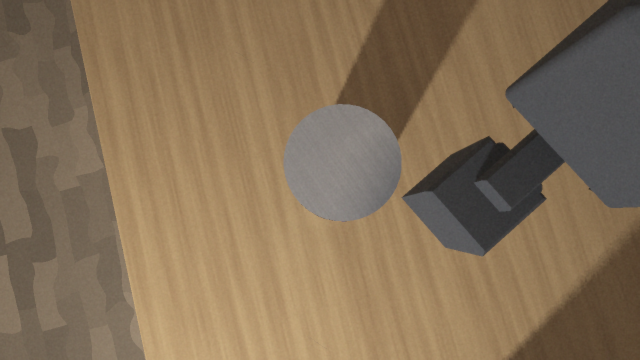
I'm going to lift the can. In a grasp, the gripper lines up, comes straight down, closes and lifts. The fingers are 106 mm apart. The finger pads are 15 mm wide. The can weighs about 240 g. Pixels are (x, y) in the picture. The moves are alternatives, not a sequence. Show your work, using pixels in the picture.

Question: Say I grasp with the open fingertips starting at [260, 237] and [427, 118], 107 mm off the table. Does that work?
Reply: Way in: clear.
The fingers overlap it by 27 mm from their tips.
Width at the pads: 52 mm
Once gripped, the pads press on it head-on.
Weight: about 240 g
Center of mass: [336, 177], 5 mm horizontally from the middle of where it's gripped
The pads can hold that.
Answer: Yes.

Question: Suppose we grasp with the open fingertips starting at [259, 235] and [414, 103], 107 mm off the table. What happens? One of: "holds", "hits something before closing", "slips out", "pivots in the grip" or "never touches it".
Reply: Way in: clear.
The fingers overlap it by 27 mm from their tips.
Width at the pads: 52 mm
Once gripped, the pads press on it head-on.
Weight: about 240 g
Center of mass: [336, 177], 1 mm horizontally from the middle of where it's gripped
The pads can hold that.
Answer: holds

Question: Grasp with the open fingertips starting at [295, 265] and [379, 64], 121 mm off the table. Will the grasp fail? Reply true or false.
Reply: Way in: clear.
The fingers overlap it by 13 mm from their tips.
Width at the pads: 52 mm
Once gripped, the pads press on it head-on.
Weight: about 240 g
Center of mass: [336, 177], 2 mm horizontally from the middle of where it's gripped
The pads can hold that.
Answer: false
